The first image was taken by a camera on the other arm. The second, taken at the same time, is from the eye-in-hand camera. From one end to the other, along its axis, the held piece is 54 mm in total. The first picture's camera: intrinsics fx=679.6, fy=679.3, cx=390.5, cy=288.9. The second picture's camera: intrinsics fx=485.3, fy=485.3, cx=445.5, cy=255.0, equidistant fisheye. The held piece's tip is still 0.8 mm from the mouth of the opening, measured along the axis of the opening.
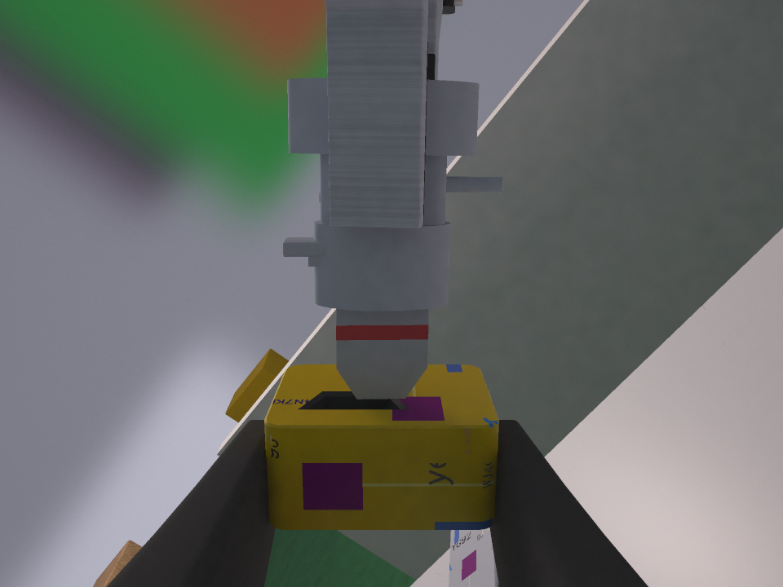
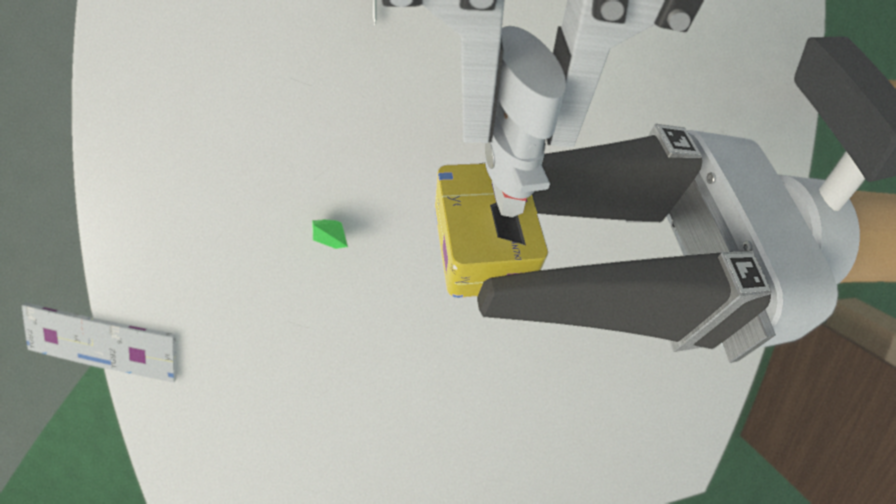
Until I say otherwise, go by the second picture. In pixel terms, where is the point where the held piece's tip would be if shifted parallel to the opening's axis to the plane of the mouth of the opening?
[503, 208]
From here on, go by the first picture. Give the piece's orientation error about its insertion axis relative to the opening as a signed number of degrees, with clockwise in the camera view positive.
-5°
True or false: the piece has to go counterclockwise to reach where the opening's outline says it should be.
False.
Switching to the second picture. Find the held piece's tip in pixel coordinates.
[503, 206]
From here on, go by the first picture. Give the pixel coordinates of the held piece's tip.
[380, 395]
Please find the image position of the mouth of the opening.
[355, 400]
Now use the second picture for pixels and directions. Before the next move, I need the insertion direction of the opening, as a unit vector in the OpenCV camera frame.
[-0.07, 0.55, 0.83]
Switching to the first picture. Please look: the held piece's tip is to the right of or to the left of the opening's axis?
Right
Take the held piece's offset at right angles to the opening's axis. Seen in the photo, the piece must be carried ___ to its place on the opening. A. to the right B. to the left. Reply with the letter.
B
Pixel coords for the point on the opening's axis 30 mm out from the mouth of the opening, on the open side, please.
[352, 233]
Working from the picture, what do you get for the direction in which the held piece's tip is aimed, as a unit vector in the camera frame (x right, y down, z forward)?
[-0.01, 0.98, 0.20]
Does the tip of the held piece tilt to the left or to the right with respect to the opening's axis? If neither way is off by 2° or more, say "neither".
neither
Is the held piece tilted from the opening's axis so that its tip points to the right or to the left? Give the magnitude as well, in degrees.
1° left
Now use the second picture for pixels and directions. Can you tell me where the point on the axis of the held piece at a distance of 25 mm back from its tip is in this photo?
[514, 147]
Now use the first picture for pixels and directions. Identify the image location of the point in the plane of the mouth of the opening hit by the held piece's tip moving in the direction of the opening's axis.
[380, 400]
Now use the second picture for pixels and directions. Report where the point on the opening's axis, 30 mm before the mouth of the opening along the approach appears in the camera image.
[525, 148]
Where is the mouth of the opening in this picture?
[506, 220]
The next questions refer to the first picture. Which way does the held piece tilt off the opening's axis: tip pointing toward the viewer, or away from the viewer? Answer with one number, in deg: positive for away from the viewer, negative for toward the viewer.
-2
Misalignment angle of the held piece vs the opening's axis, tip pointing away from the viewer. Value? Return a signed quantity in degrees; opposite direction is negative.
-2
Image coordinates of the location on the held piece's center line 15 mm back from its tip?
[381, 313]
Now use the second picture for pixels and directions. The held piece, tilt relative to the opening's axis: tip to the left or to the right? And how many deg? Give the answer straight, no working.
3° right
